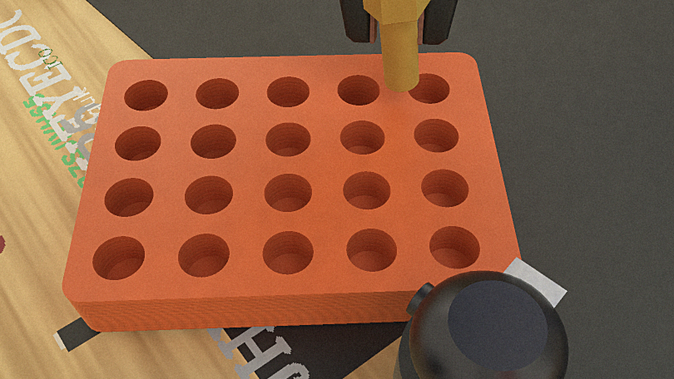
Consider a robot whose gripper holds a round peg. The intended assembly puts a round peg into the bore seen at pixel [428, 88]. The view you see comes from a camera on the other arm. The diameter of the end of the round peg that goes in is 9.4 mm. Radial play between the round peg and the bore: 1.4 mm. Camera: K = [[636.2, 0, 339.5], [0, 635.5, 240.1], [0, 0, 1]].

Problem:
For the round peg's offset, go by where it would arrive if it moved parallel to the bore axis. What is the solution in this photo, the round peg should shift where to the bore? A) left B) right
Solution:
B
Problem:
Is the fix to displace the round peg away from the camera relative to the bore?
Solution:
Yes
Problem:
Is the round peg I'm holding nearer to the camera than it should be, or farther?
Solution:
It's nearer than it should be.
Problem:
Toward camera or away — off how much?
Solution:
5.7 mm toward the camera.
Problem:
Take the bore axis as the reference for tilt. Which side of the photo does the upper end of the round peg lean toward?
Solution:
The left.
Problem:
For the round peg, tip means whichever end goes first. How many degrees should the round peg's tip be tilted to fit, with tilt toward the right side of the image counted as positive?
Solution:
-8°
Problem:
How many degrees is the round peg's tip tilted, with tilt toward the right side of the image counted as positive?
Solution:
8°
